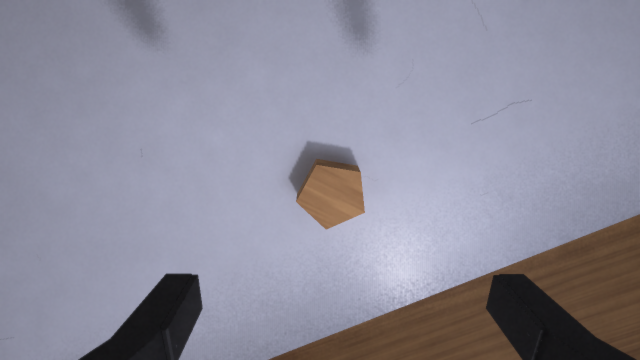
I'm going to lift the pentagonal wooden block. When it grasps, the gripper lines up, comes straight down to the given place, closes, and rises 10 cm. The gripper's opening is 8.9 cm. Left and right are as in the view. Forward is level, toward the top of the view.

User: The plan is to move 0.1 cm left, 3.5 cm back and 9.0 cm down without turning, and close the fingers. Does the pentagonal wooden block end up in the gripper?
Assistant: No.

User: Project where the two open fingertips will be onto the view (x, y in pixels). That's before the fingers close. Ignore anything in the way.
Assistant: [257, 240] and [402, 241]

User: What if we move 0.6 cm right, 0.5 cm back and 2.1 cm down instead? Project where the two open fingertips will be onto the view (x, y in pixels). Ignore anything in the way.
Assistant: [239, 264] and [473, 265]

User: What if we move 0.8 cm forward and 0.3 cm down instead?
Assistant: [201, 262] and [489, 263]

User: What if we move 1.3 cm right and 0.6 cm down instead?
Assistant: [247, 278] and [518, 278]

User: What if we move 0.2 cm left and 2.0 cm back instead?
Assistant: [203, 341] and [472, 340]

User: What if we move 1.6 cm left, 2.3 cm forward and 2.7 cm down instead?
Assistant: [174, 188] and [418, 190]
